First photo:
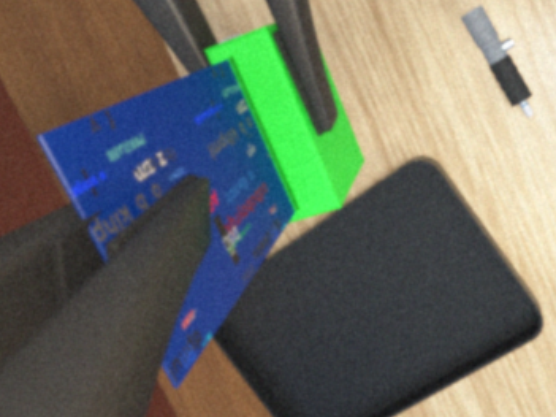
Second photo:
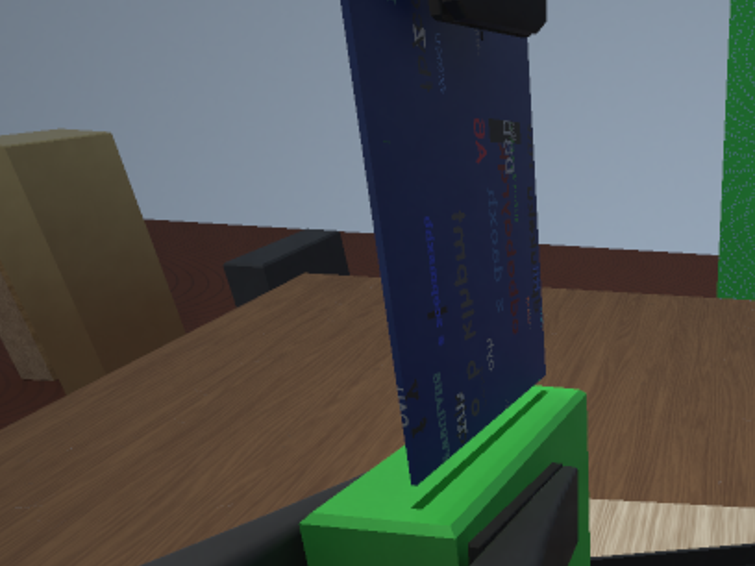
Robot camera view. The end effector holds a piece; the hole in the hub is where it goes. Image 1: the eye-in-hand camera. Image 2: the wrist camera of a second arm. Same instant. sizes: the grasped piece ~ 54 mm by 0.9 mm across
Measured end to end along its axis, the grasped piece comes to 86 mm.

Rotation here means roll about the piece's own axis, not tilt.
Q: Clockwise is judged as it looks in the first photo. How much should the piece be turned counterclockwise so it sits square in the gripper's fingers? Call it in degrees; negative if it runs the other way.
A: -24
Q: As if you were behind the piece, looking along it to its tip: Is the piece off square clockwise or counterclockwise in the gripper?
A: Counterclockwise
